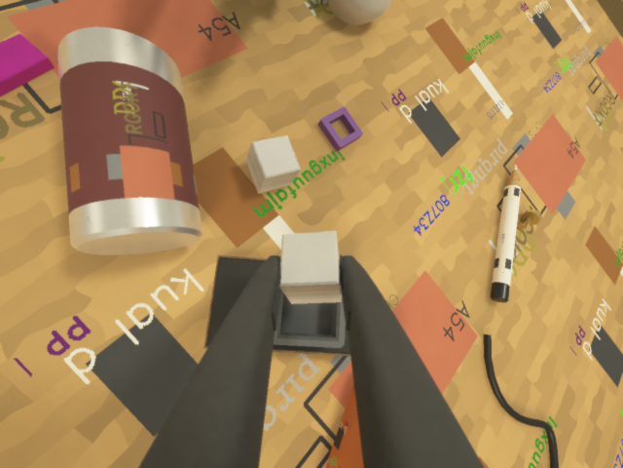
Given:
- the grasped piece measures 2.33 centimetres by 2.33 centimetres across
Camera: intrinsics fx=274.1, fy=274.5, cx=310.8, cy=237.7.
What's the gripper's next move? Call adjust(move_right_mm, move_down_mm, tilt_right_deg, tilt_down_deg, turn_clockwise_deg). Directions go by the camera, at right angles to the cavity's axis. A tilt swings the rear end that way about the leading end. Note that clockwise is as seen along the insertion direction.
adjust(-1.3, 13.4, 14, 16, 4)
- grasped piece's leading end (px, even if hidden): (316, 280)
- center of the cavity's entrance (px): (310, 307)
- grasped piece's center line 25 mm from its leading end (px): (309, 258)
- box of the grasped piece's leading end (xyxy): [293, 258, 339, 302]
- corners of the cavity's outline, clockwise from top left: (285, 277), (338, 281), (336, 338), (280, 335)
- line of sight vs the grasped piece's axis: 21°
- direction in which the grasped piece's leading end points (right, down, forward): [0.13, 0.48, 0.87]

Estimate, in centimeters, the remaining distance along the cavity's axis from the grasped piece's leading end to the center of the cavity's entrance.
Unclear when looking along the axis: roughly 0.9 to 2.5 cm. A look from the side would help.
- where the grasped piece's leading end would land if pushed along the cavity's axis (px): (312, 282)
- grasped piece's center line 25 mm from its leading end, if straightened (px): (324, 275)
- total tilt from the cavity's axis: 21°
